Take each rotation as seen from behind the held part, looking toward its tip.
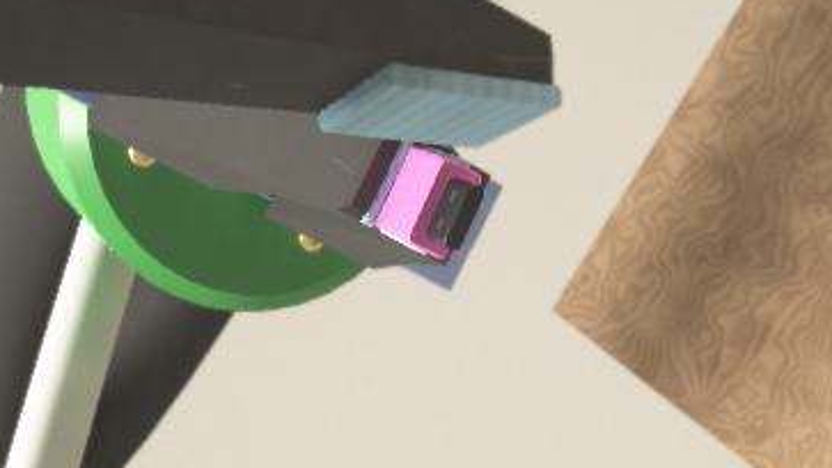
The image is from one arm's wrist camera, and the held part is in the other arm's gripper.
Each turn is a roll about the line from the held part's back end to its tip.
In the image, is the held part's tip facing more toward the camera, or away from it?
toward
